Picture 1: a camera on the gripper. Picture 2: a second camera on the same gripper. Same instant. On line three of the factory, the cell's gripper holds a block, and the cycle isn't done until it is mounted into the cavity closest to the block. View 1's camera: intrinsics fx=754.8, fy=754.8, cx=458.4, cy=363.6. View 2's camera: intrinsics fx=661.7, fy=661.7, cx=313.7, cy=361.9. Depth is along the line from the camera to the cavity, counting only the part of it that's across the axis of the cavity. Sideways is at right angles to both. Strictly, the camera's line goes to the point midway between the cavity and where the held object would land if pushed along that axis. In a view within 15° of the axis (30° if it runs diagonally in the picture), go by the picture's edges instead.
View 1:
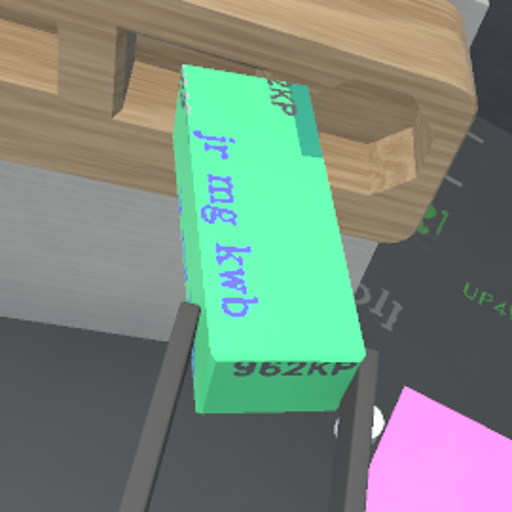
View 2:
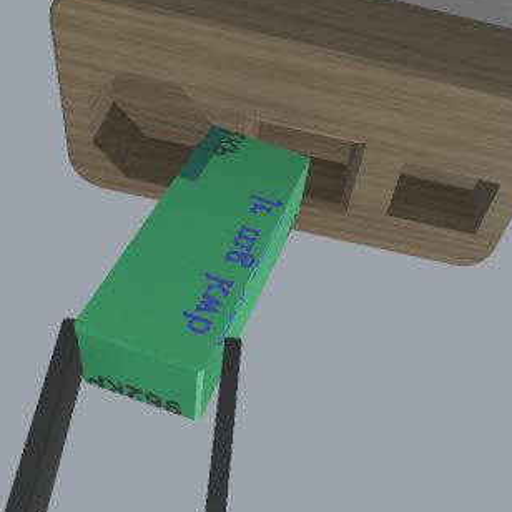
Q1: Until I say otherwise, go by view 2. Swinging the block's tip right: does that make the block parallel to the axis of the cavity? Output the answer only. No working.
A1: No

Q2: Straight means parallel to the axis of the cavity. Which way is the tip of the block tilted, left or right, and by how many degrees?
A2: Right, 10 degrees
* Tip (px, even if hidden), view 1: [239, 108]
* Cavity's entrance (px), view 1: [190, 95]
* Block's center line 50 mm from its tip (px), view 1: [263, 268]
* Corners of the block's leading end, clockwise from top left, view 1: [186, 65], [302, 86], [285, 145], [177, 130]
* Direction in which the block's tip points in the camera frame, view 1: [-0.24, -0.84, 0.48]
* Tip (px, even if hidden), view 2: [258, 169]
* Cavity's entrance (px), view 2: [299, 167]
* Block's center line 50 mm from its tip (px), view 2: [191, 285]
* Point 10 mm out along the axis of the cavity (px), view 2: [294, 189]
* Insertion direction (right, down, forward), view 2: [0.11, -0.79, 0.60]
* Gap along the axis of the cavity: 2.4 mm
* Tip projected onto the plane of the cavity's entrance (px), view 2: [259, 164]
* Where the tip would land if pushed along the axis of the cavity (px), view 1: [240, 101]

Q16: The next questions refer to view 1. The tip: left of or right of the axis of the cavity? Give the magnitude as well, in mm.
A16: Right, 11.5 mm
